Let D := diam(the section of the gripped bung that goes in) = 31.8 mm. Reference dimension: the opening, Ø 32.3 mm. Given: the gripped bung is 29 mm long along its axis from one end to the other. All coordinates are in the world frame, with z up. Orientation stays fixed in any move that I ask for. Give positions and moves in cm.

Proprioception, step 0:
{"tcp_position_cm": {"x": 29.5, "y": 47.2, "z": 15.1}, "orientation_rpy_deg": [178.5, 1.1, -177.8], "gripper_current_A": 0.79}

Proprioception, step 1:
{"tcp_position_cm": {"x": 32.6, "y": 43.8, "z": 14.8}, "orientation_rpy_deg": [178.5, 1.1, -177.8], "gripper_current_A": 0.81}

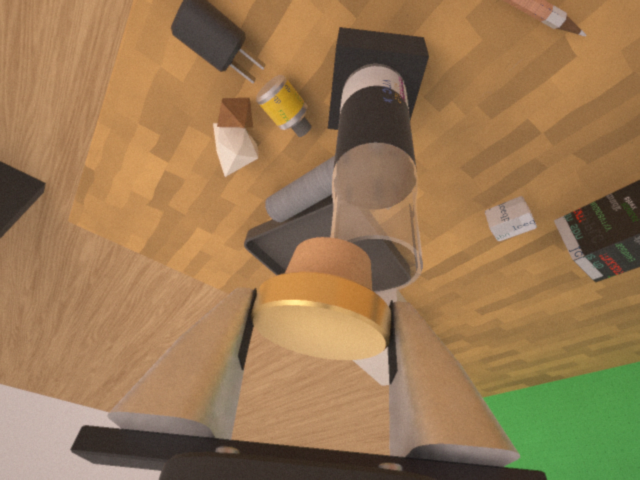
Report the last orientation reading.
[178.5, 1.1, -177.8]
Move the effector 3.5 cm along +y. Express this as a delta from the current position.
{"x": 0.0, "y": 3.5, "z": 0.0}
